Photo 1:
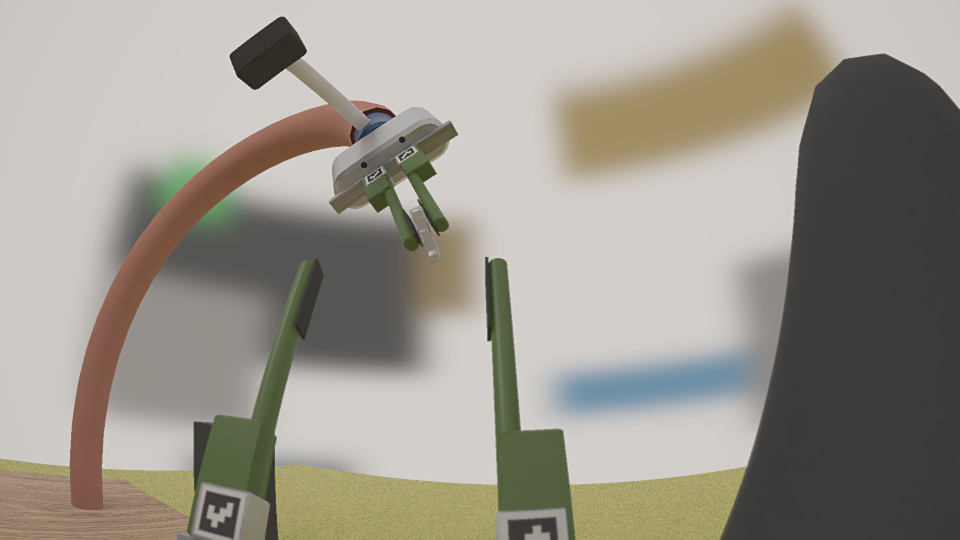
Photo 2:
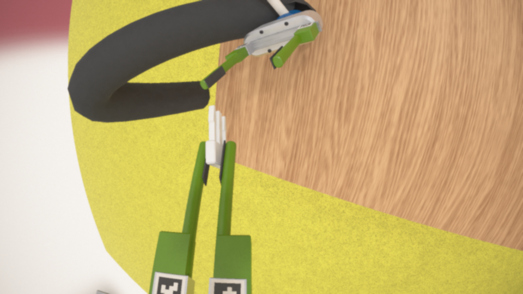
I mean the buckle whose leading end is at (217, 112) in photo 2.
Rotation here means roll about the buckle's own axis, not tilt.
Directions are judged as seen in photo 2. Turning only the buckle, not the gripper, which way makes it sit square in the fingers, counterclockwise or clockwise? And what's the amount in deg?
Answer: 12° clockwise
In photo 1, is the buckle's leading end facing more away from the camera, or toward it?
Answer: Toward
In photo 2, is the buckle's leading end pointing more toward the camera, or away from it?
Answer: Away
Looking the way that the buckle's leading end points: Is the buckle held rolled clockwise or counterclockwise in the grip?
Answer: Counterclockwise
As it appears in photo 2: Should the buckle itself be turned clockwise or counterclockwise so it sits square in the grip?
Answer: Clockwise
